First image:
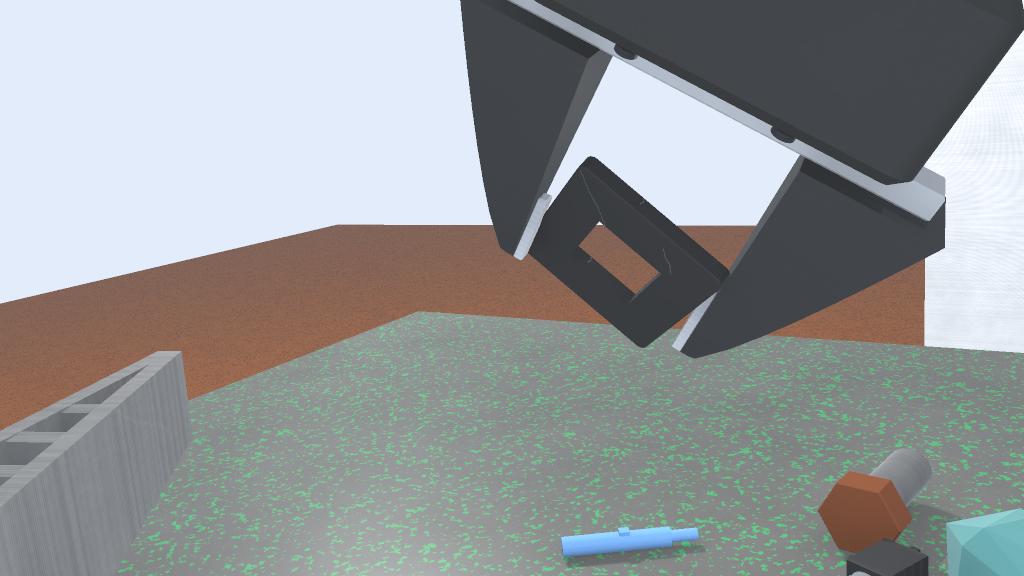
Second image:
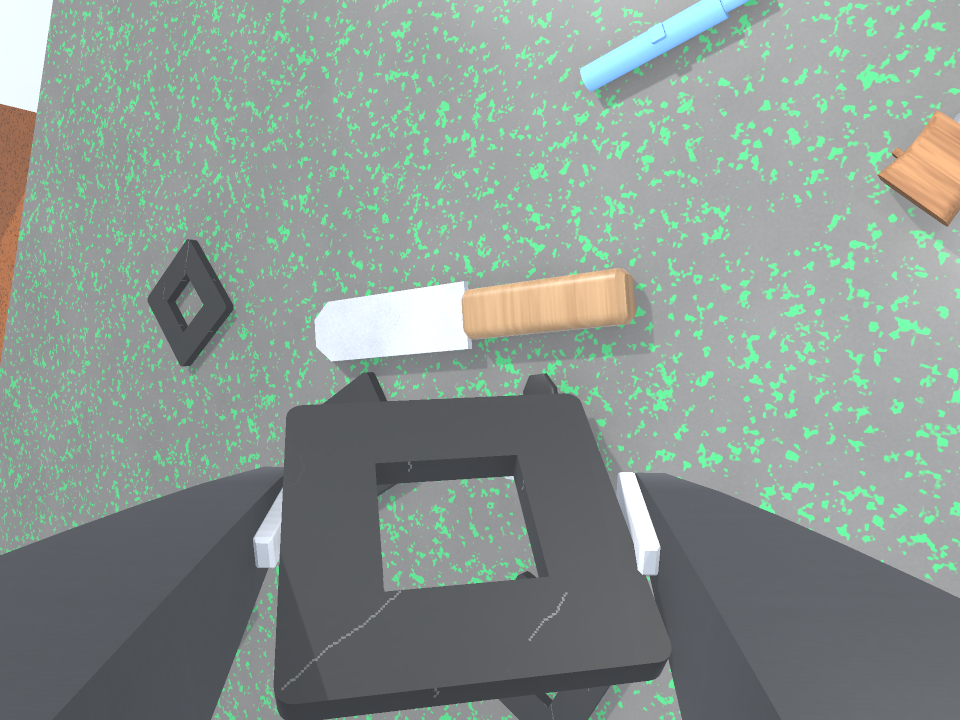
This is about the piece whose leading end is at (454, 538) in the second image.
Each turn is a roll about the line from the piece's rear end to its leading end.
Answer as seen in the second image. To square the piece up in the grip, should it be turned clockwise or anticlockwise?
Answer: clockwise
